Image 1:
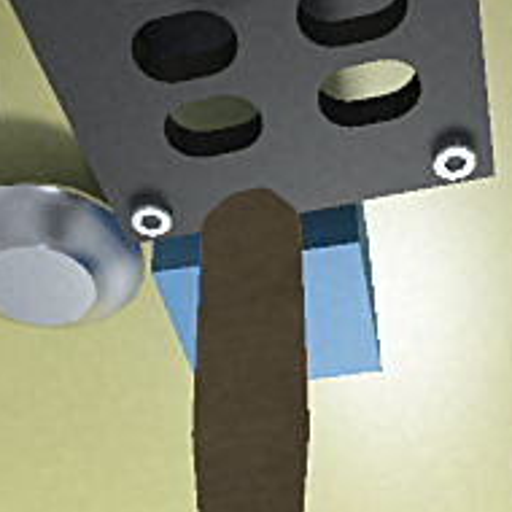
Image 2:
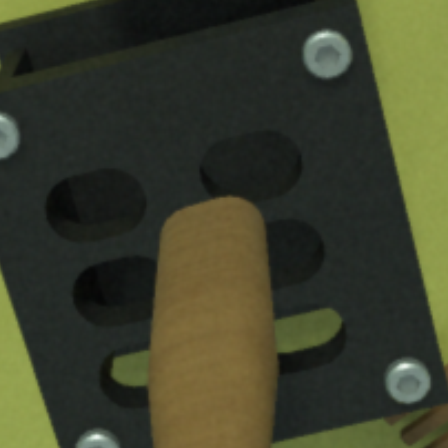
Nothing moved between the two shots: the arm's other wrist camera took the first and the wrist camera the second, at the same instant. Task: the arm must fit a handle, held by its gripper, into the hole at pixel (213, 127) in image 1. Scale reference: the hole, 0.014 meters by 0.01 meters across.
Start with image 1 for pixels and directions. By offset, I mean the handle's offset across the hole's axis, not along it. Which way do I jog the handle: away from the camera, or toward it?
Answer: away
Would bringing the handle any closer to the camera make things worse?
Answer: Yes
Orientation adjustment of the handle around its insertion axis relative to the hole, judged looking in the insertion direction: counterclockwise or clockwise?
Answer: clockwise
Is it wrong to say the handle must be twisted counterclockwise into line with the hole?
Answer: Yes
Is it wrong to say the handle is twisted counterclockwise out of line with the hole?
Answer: No
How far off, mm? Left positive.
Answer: -5.1 mm
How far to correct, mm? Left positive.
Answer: 5.1 mm
